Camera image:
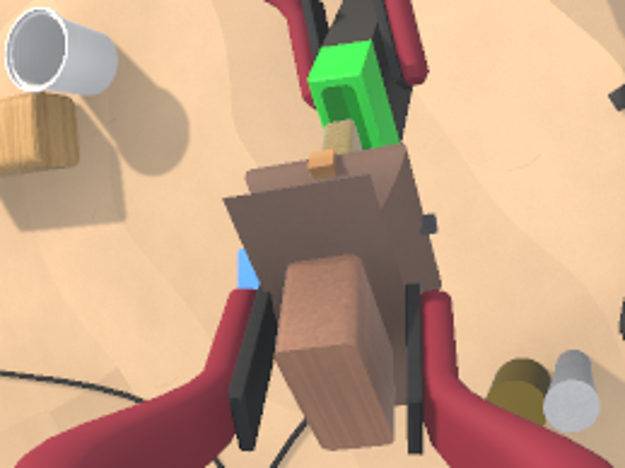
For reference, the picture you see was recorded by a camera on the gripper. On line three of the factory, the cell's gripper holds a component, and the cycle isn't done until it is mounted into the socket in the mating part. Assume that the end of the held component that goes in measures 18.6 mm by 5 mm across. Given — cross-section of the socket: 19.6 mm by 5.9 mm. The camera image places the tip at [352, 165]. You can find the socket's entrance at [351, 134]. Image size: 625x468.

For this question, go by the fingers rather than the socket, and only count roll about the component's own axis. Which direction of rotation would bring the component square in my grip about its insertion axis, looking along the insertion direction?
Clockwise
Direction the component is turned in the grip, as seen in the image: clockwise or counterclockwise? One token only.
counterclockwise
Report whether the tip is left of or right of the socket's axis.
Right
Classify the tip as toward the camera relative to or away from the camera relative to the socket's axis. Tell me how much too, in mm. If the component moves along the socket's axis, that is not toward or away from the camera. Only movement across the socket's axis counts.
1.4 mm away
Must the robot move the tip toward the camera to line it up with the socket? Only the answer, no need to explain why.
Yes
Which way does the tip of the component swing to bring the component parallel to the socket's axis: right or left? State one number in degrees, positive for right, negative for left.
7
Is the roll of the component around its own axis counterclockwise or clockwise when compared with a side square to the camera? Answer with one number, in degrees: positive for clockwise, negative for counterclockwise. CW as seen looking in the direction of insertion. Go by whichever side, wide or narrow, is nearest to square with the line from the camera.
-17
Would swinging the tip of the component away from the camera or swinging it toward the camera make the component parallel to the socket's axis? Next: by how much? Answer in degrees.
3 deg toward
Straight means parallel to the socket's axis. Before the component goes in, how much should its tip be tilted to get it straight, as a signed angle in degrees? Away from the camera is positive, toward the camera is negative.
-3°
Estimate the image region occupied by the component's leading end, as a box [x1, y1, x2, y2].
[325, 118, 378, 207]
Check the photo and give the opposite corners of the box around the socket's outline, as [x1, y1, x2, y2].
[322, 84, 378, 180]
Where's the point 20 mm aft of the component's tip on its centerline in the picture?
[347, 245]
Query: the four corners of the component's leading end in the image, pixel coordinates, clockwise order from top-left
[325, 123], [353, 118], [378, 203], [352, 207]
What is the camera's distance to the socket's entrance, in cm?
13.2 cm
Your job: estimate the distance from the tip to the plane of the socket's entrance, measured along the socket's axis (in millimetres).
6.3
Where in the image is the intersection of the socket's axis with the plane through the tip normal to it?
[344, 155]
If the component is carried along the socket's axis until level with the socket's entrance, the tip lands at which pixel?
[358, 143]
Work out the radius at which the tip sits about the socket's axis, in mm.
2.2
